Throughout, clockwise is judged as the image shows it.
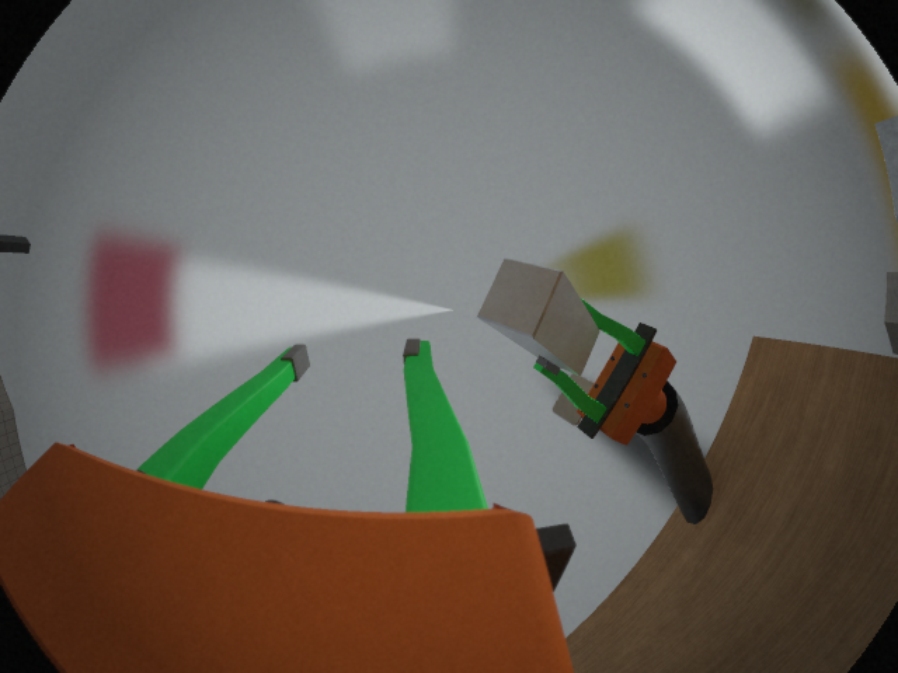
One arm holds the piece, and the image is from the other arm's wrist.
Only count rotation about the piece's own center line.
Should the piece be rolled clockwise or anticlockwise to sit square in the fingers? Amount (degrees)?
Clockwise, 8.2°

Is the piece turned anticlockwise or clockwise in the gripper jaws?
Anticlockwise

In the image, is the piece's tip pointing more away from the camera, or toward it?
Toward
